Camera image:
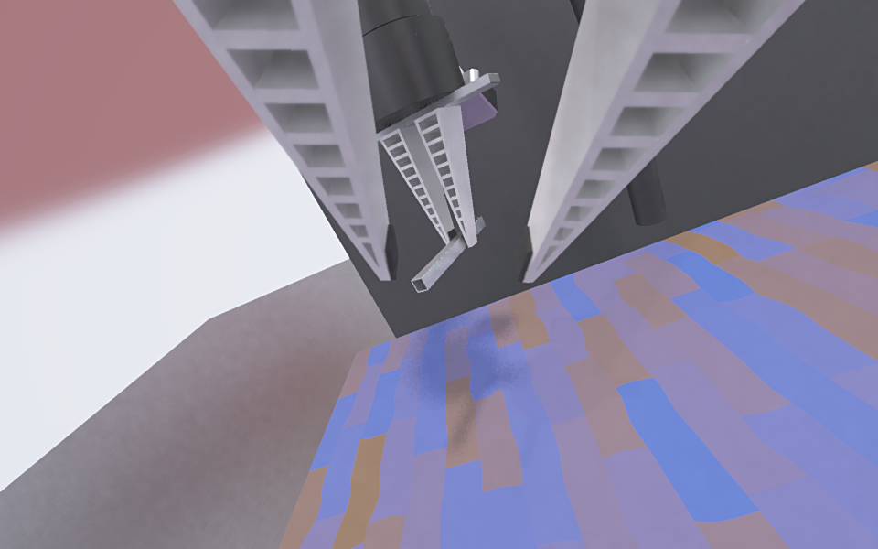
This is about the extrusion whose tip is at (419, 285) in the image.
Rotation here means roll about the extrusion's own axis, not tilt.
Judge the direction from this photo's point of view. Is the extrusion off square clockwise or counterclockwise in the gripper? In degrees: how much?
5° counterclockwise

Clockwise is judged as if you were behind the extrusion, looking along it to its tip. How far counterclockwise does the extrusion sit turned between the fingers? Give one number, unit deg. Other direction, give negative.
-5

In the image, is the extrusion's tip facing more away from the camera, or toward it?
Toward

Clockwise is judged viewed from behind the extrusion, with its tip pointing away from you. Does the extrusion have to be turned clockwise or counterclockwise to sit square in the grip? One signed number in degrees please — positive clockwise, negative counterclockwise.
-5

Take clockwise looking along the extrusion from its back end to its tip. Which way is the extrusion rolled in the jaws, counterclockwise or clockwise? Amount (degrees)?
5° clockwise
